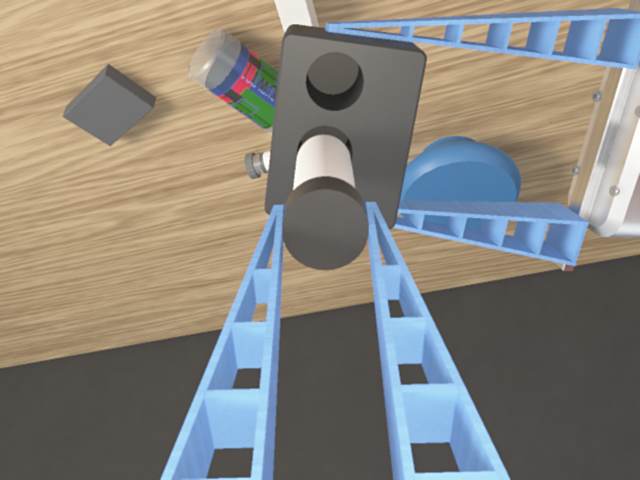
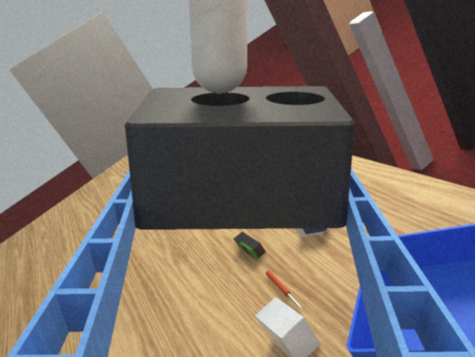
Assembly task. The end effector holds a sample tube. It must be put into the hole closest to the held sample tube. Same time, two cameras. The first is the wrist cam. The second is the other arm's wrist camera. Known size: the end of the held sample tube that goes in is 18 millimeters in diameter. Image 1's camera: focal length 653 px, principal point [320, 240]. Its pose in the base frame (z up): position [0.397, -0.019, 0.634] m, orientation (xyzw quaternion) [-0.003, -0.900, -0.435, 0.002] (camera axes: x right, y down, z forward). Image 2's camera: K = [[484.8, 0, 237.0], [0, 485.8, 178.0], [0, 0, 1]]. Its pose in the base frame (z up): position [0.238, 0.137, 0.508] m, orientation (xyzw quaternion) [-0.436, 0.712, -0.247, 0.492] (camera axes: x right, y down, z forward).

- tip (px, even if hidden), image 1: [323, 154]
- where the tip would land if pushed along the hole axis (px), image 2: [220, 98]
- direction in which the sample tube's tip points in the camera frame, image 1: [0.00, -0.39, 0.92]
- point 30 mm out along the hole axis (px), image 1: [325, 179]
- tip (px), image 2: [220, 92]
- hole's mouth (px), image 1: [324, 153]
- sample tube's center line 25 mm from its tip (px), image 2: [218, 12]
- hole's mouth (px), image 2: [220, 98]
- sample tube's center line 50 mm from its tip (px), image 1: [324, 203]
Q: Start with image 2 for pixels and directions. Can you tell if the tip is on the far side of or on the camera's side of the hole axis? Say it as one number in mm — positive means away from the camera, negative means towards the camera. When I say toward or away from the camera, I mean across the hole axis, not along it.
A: 0.4
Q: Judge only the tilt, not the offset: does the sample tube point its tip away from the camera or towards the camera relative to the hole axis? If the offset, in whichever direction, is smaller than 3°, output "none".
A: none
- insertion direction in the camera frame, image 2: [0.01, 0.92, 0.38]
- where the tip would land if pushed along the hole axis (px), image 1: [323, 153]
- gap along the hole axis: 2.0 mm
